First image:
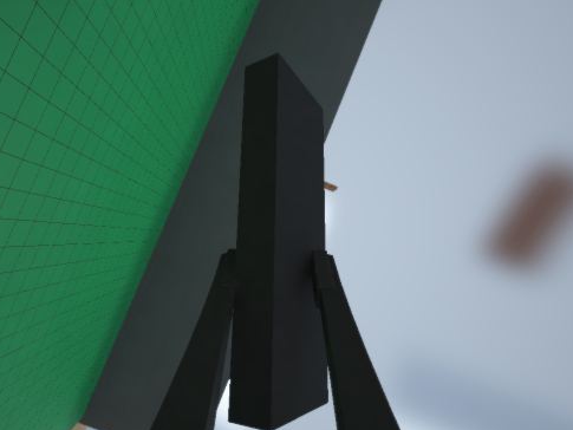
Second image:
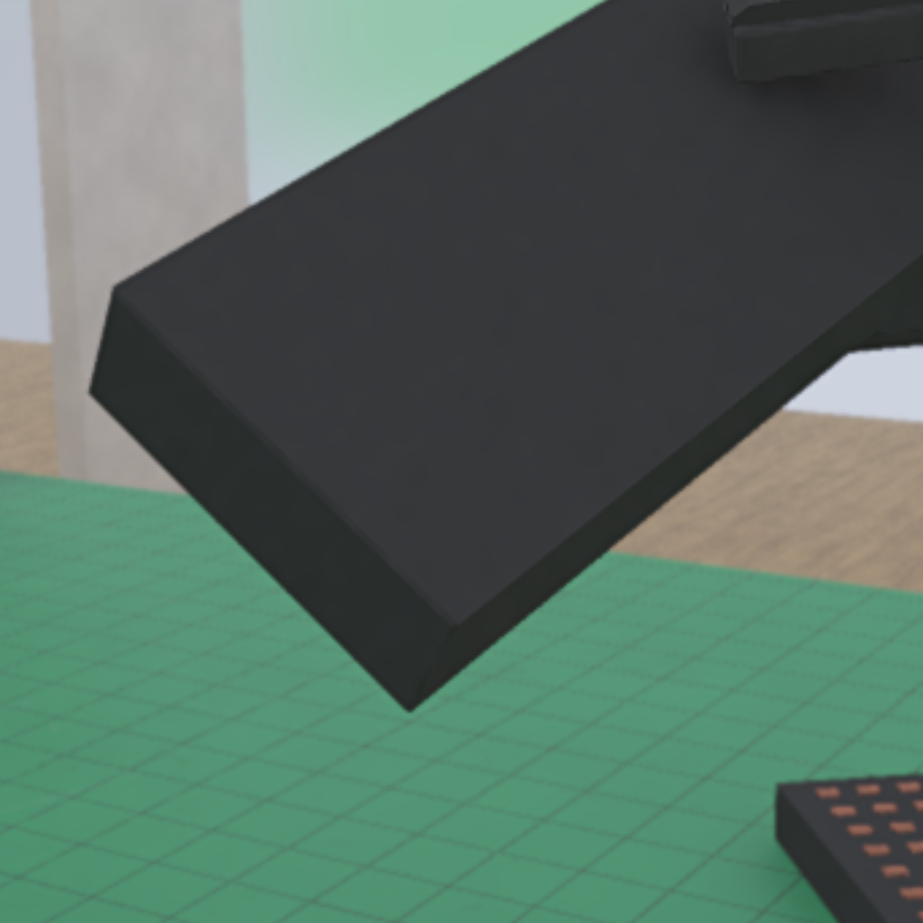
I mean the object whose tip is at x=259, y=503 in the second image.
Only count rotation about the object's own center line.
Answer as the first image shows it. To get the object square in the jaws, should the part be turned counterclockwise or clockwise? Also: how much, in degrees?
clockwise, 30°
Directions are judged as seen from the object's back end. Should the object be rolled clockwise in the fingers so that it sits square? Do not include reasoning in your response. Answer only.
yes
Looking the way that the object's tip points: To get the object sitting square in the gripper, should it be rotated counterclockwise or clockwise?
clockwise
